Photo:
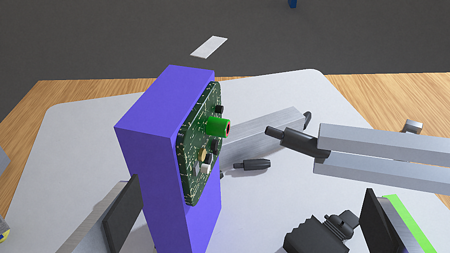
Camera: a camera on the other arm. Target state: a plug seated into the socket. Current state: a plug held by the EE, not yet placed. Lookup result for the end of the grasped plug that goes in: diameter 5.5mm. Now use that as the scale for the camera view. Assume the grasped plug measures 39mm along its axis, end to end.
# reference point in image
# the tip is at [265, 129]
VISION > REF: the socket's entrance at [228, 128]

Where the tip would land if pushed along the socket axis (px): [230, 123]
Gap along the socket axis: 21.6 mm
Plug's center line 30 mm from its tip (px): [314, 147]
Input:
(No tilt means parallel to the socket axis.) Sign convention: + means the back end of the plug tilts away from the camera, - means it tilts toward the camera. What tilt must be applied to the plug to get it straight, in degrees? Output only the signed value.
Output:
-9
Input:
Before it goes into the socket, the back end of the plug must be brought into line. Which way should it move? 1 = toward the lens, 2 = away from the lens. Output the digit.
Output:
1
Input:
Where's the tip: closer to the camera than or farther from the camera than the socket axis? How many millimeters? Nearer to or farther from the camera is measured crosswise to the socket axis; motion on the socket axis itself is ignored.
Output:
Unclear from this view: somewhere between 4.0 mm closer and 8.0 mm farther. A closer look or another angle would help.
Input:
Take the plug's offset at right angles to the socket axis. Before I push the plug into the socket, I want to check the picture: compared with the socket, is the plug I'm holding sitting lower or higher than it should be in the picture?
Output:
higher
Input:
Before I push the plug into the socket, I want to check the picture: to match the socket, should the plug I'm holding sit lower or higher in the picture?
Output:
lower
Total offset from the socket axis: 5.5 mm
